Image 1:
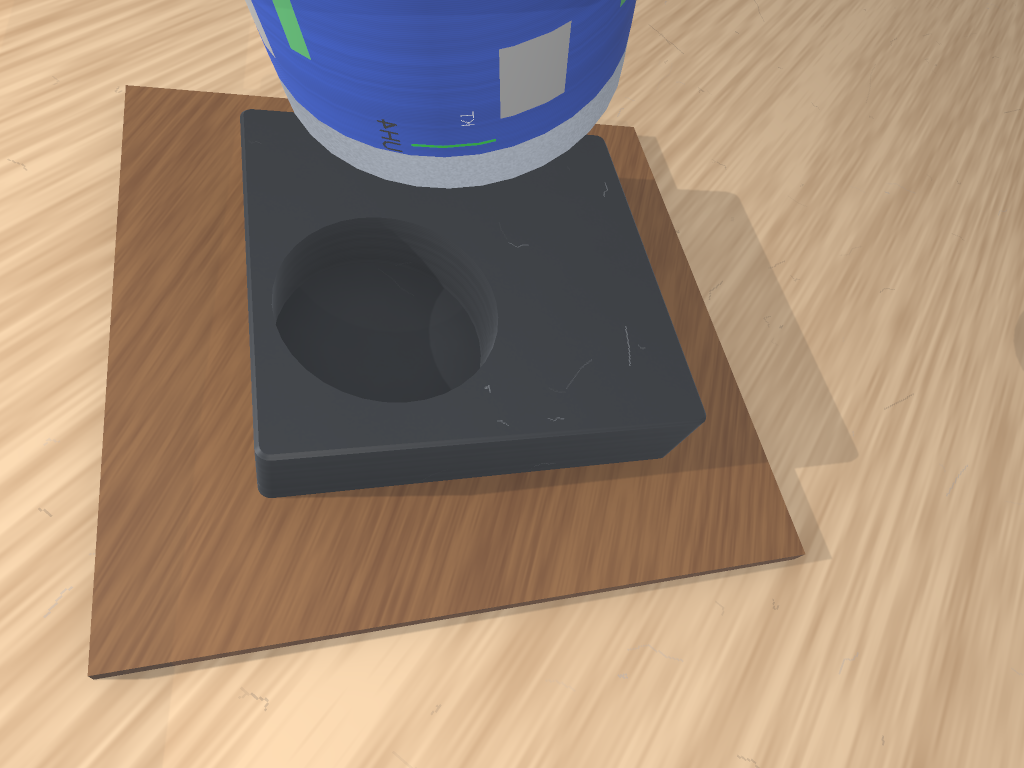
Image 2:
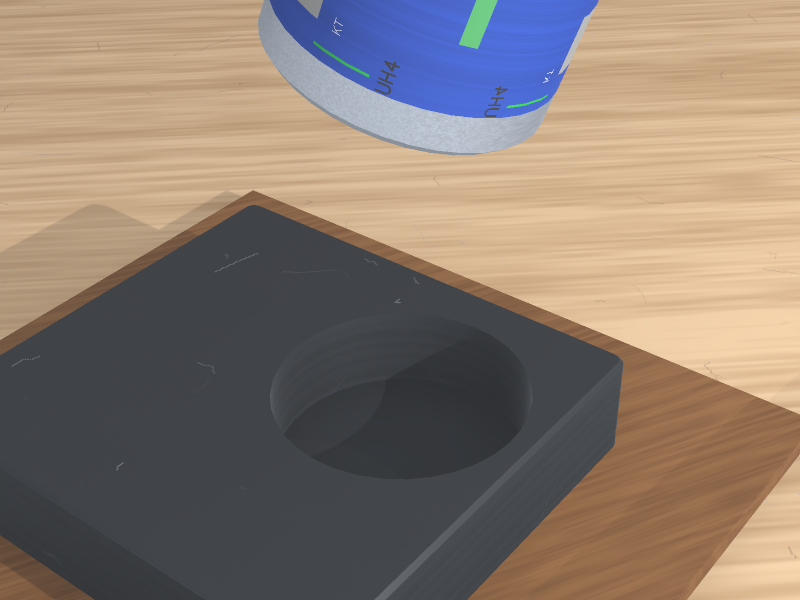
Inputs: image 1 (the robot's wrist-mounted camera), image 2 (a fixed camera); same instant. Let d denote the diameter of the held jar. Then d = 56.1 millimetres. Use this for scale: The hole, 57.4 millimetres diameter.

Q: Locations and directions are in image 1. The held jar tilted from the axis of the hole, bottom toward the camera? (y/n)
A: No
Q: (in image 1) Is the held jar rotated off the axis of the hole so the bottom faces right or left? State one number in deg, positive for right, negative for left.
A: 14
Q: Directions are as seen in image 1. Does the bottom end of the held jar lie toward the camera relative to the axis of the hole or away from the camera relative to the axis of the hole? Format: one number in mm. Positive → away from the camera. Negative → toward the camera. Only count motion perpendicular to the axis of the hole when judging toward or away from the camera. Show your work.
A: Image 1: bottom at (452, 51), hole at (390, 303)
Image 2: bottom at (401, 70), hole at (401, 389)
Let g be the gap along the axis, d the offset away from image 1's camera, and s the offset to the right in image 1
s ≈ 1.2 mm
In image 1 it looks 42.9 mm out along the axis: 0.59 g + 0.81 d = 42.9
In image 2 it looks 59.7 mm out along the axis: 0.78 g - 0.35 d + 0.52 s = 59.7
Solving: g = 75.0 mm, d = -1.7 mm
Answer: -1.7
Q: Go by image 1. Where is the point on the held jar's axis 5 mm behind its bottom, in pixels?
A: (450, 26)
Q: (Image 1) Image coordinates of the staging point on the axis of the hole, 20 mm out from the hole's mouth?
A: (400, 253)
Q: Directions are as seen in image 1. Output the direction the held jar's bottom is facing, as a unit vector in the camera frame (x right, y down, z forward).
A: [0.00, 0.33, 0.94]
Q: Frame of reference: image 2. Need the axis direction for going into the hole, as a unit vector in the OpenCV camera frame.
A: [0.01, 0.82, 0.57]
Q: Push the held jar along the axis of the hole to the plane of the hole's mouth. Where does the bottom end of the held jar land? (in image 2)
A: (404, 383)
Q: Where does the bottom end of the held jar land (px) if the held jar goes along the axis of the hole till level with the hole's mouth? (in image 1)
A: (393, 309)
